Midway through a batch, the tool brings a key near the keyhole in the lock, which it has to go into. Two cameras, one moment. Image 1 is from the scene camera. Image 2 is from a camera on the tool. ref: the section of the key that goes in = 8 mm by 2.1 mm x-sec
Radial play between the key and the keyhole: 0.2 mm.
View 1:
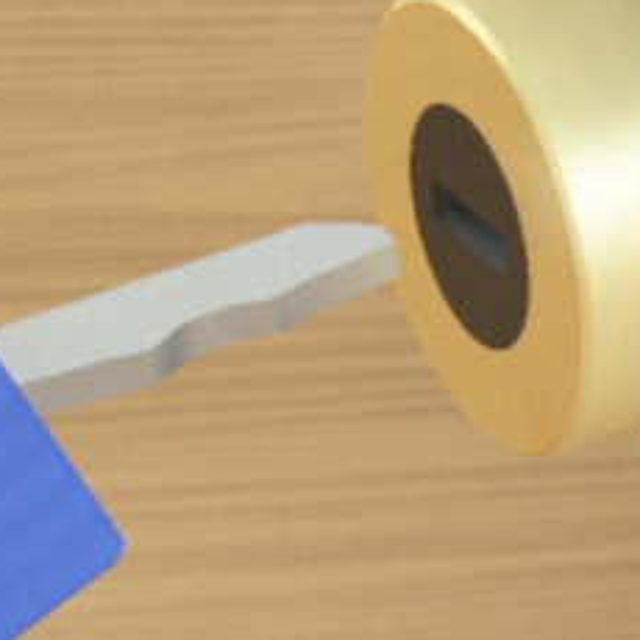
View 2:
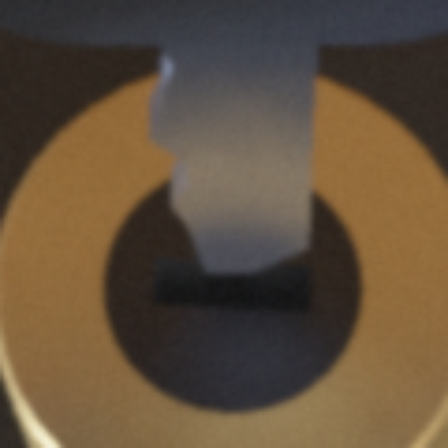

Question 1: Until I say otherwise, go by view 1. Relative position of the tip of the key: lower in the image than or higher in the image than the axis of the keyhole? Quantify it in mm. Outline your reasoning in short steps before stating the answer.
Tip at [389, 250], keyhole at [468, 227]
Gap along the axis ≈ 4.8 mm
Pushed straight in, it lands at [468, 227]
Its miss has a component of 0.2 px down in the image
Scale that way ≈ 18.4 px/mm
Offset = 0.2 / 18.4 = 0.0 mm
Answer: 0.0 mm

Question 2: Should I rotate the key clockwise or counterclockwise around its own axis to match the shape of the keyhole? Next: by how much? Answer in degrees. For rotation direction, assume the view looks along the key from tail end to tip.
clockwise, 4 deg

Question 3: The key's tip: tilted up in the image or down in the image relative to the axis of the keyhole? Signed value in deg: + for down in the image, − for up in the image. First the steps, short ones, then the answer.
Tip at [389, 250]
20 mm back along its center line: [41, 370]
If it were straight, that would be at [43, 351]
The difference has a component of 17.1 px down in the image
At about 19.27 px/mm, that's 17.1 / 19.27 = 0.9 mm
Its tail end leans asin(0.9 / 20) = 3° that way, so its tip points up in the image
Answer: -3

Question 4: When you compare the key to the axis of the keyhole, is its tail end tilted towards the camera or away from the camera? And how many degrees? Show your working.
If it were straight, the key would be seen about 68° from end-on
It's seen about 72° from end-on
Its tail end leans 72 - 68 = 4° away from the camera, so its tip points towards the camera
Answer: away, 4 deg
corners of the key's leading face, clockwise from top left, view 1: [377, 224], [395, 240], [401, 275], [383, 259]
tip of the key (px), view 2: [229, 253]
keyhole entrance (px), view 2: [232, 285]
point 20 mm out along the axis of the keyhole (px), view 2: [212, 141]
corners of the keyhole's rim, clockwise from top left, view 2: [154, 257], [312, 265], [310, 313], [151, 304]
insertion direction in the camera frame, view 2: [0.11, 0.52, 0.85]
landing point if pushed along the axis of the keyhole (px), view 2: [233, 284]

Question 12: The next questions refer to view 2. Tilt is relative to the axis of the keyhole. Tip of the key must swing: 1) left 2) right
2

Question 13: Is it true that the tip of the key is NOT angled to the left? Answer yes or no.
no
